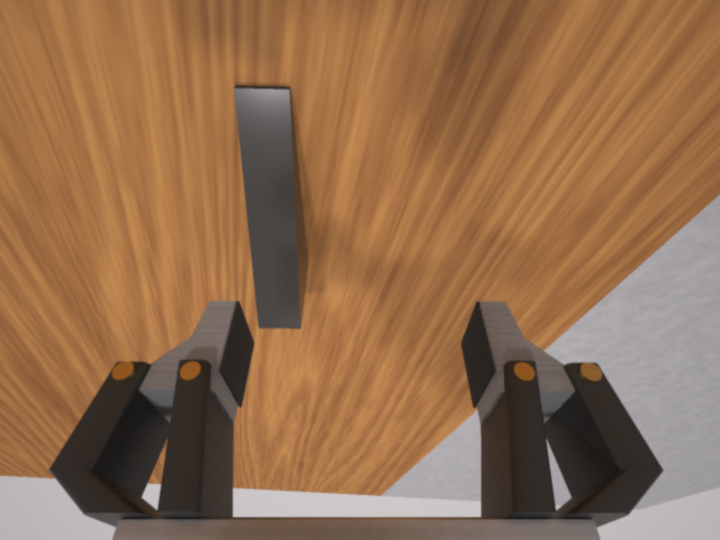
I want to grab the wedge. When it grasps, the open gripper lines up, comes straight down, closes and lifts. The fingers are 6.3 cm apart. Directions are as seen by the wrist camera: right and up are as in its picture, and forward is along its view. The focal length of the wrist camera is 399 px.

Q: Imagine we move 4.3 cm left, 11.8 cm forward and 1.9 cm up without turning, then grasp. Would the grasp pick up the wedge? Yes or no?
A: Yes

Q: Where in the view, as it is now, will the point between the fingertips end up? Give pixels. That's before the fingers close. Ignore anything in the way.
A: (284, 264)
